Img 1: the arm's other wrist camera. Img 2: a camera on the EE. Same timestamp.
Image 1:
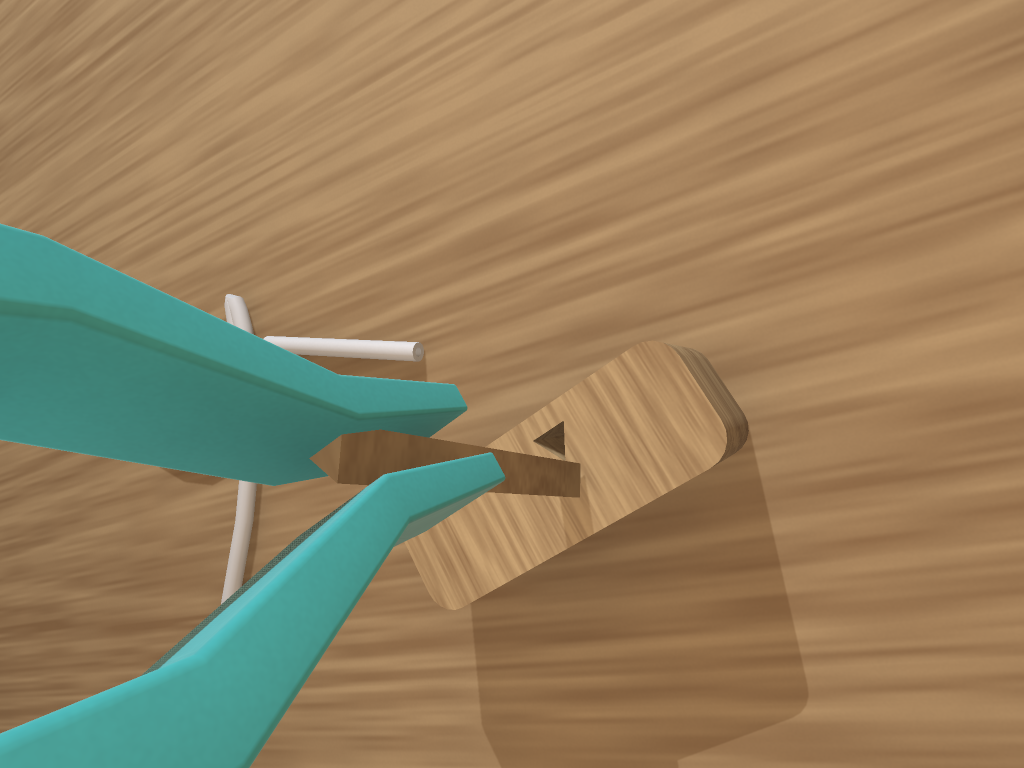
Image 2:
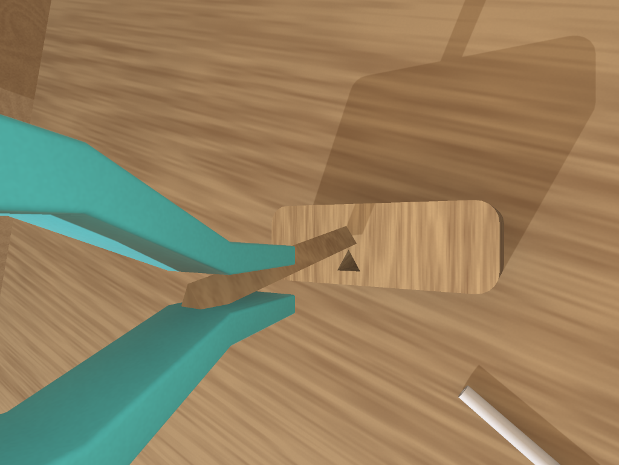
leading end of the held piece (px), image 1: [571, 480]
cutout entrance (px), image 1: [553, 440]
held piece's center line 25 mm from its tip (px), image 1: [524, 474]
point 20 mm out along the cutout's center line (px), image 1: [518, 447]
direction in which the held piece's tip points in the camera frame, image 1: [0.50, 0.18, 0.85]
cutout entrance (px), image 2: [348, 263]
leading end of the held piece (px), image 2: [347, 237]
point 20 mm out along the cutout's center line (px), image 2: [327, 267]
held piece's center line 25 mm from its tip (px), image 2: [316, 250]
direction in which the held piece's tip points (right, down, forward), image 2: [0.53, -0.17, 0.83]
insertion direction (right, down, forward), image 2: [0.48, 0.00, 0.88]
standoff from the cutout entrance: 2.2 mm
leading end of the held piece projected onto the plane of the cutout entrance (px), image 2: [349, 237]
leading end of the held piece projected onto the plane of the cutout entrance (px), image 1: [574, 479]
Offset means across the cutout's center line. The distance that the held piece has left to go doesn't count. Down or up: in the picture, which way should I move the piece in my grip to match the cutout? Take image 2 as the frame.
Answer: down
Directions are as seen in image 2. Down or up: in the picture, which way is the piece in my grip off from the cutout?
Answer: up
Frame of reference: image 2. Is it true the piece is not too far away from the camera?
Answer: Yes
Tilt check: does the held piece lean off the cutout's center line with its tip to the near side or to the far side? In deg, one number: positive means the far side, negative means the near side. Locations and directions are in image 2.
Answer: -5
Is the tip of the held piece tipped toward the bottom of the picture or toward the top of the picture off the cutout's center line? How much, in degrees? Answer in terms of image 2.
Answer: 9° up
